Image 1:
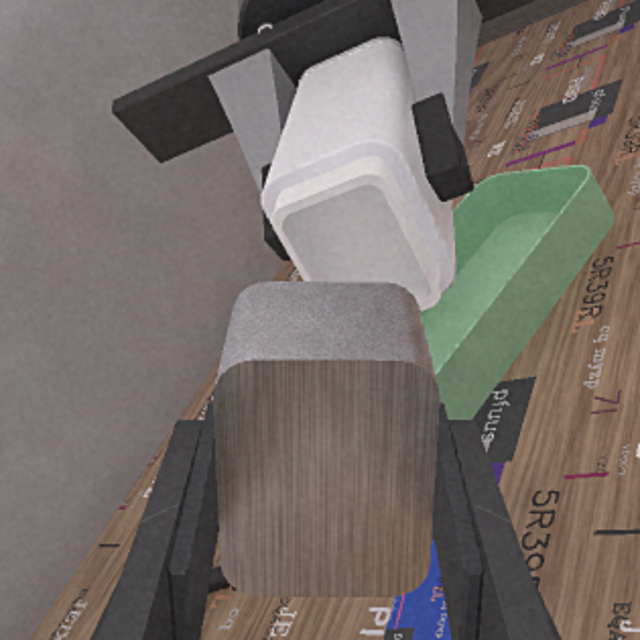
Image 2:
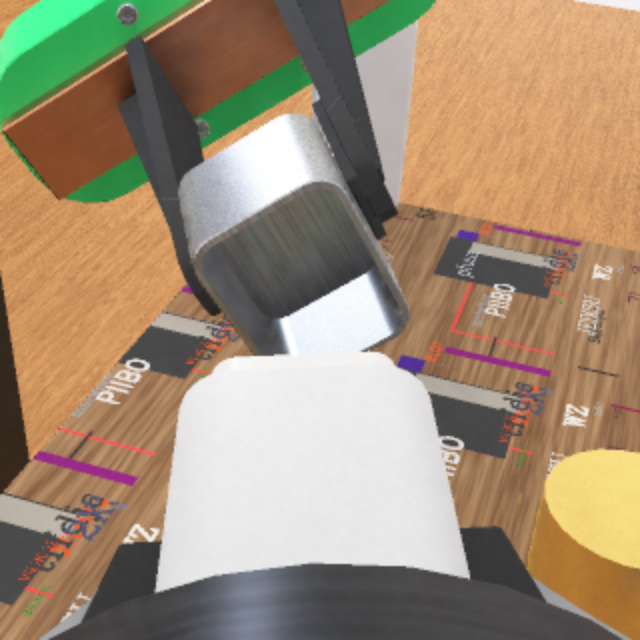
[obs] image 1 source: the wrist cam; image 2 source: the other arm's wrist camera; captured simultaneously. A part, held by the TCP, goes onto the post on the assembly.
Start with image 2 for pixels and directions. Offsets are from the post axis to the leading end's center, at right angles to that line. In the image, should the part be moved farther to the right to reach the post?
No
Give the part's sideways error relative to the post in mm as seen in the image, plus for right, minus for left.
+1.2 mm
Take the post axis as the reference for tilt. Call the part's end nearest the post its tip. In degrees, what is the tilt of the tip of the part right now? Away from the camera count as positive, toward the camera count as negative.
+7°
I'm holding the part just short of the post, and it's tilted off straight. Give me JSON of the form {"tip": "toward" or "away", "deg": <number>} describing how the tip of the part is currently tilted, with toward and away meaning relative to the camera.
{"tip": "away", "deg": 7}
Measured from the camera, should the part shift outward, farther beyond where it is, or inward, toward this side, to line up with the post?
Outward
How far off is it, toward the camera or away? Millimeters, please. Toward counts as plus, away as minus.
+3.0 mm
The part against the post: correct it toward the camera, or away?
away
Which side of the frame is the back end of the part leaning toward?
Left
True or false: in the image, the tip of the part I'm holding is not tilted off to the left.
True
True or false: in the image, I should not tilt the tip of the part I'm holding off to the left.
False
